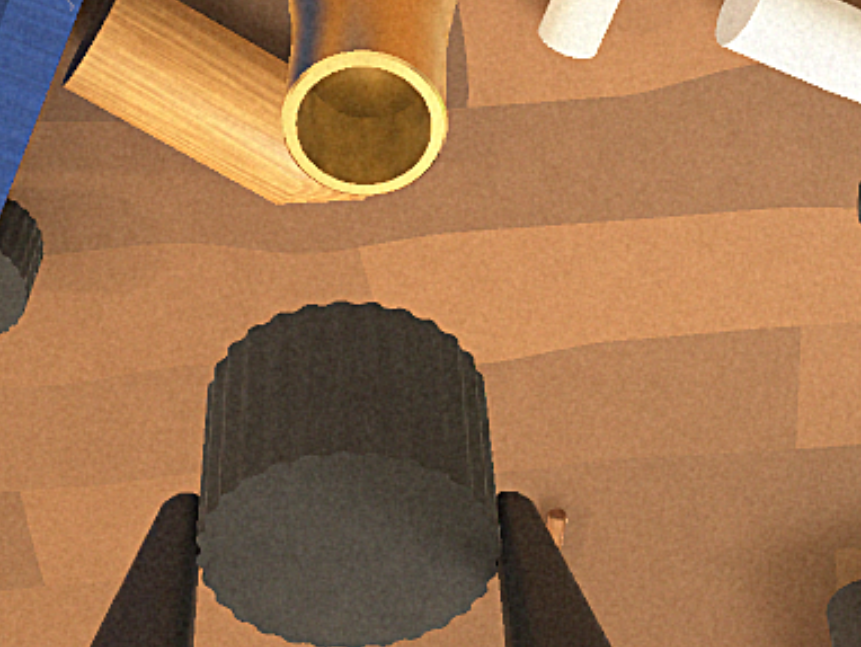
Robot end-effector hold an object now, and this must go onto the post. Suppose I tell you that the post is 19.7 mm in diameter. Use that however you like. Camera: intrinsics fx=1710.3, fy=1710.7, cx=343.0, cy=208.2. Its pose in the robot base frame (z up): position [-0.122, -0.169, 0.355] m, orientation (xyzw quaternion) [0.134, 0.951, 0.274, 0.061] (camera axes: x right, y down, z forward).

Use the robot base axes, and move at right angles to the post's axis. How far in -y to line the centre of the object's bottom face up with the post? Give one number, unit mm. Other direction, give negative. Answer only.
-0.6
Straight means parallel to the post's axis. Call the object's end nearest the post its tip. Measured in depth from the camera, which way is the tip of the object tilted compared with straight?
Toward the camera
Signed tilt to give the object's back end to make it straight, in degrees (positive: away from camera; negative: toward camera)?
-7°
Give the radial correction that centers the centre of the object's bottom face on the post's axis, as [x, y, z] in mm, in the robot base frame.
[0.3, 0.6, 0.0]
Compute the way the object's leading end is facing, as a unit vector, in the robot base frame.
[0.02, -0.13, -0.99]
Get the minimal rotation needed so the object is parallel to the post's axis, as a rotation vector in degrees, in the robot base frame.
[7, 1, 0]
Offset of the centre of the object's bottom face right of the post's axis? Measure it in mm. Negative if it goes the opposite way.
0.1
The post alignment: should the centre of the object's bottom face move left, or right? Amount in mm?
Left, 0.1 mm
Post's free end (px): [363, 126]
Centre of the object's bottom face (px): [346, 403]
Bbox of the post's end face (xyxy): [281, 53, 446, 196]
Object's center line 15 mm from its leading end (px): [348, 530]
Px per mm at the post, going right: 8.5
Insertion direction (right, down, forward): [0.04, -0.54, 0.84]
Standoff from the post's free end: 52.5 mm
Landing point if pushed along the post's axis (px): [364, 122]
